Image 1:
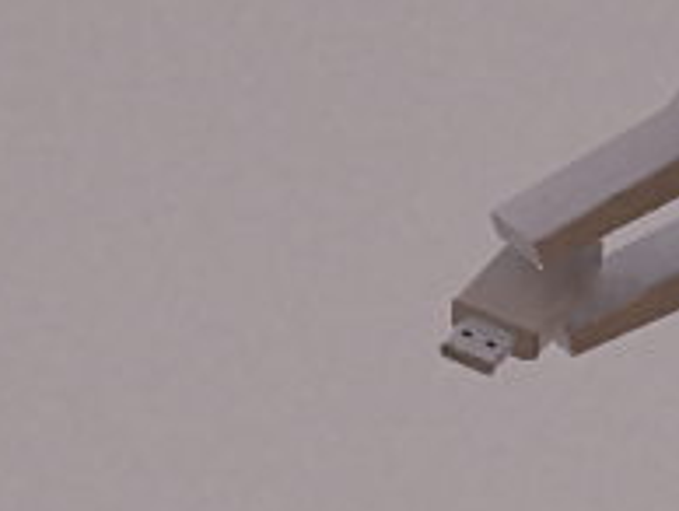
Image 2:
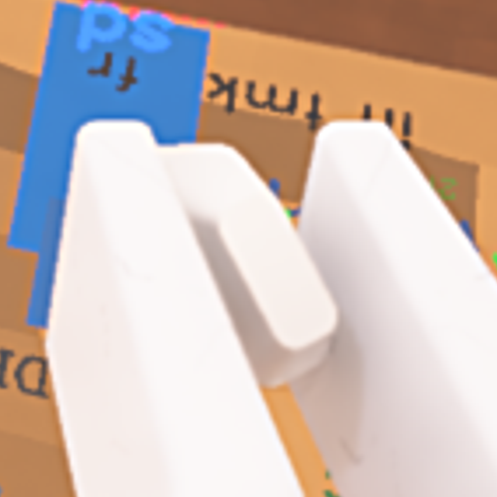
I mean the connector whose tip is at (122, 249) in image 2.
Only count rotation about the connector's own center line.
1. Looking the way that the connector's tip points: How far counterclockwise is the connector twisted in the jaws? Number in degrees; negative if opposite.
26.6

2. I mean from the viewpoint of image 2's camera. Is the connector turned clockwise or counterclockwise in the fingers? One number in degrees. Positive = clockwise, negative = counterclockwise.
-26.6

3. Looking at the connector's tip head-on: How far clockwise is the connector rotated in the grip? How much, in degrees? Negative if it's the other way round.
26.6

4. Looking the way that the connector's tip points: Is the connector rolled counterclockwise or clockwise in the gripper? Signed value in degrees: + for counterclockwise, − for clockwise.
26.6
